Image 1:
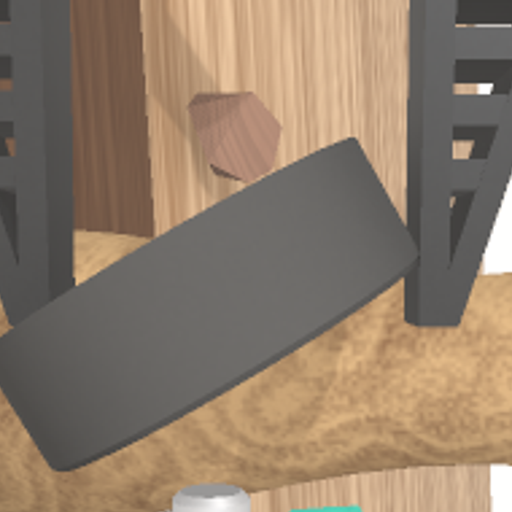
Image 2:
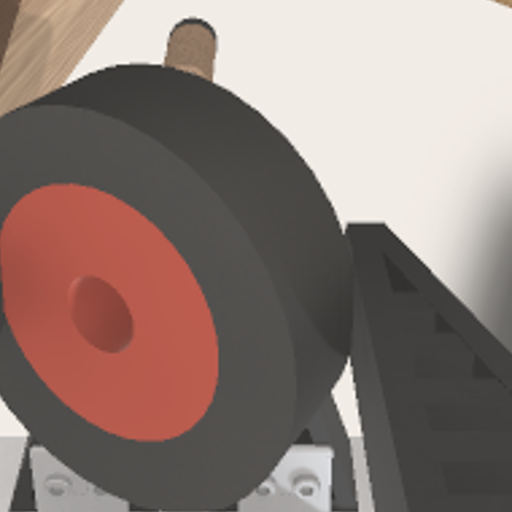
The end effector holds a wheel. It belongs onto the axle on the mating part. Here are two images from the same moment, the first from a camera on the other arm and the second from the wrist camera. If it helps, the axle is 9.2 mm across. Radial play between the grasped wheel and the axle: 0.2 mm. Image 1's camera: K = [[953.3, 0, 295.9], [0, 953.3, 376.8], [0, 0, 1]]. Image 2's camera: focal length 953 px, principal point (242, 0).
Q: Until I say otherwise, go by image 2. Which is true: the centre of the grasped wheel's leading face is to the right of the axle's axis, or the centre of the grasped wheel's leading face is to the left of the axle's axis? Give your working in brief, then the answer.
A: Leading end at (178, 250), axle at (163, 216)
Gap along the axis ≈ 14.8 mm
Pushed straight on, it lands at (185, 195)
Its miss has a component of 18.5 px right
Scale that way ≈ 7.07 px/mm
Offset = 18.5 / 7.07 = 2.6 mm
So: Right
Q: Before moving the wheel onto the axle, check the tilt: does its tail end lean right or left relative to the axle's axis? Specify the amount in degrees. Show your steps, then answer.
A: Leading end at (178, 250)
10 mm back along its center line: (130, 289)
If it were straight, that would be at (172, 295)
The difference has a component of 42.7 px left
At about 8.57 px/mm, that's 42.7 / 8.57 = 5.0 mm
Its tail end leans asin(5.0 / 10) = 30° that way, so its leading end points right
So: Left, 30°
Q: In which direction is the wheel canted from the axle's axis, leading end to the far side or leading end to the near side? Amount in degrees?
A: Near side, 6°
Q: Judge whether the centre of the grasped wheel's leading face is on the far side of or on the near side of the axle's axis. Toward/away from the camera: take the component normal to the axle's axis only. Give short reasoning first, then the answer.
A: Image 2: leading end at (178, 250), axle at (163, 216)
Image 1: leading end at (239, 362), axle at (211, 490)
Let g be the gap along the axis, d the offset away from image 2's camera, and s the offset to the right in image 2
s ≈ 2.6 mm
In image 2 it looks 3.8 mm out along the axis: 0.48 g + 0.88 d - 0.02 s = 3.8
In image 1 it looks 15.1 mm out along the axis: 0.97 g - 0.22 d - 0.05 s = 15.1
Solving: g = 14.9 mm, d = -3.7 mm
So: Near side
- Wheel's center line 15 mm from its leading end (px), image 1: (174, 253)
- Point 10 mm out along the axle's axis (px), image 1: (210, 406)
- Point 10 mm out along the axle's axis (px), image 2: (157, 253)
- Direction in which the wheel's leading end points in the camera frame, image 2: [0.51, -0.25, 0.82]
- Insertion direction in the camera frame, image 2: [0.00, -0.27, 0.96]
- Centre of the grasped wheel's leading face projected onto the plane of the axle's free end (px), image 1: (239, 484)
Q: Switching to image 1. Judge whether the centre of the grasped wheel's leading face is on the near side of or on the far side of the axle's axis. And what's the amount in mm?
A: Far side, 3.1 mm
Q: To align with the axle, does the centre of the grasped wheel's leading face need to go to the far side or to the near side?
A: Near side
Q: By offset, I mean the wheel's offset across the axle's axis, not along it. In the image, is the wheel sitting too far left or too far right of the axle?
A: Right
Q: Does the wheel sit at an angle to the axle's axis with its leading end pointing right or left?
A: Right
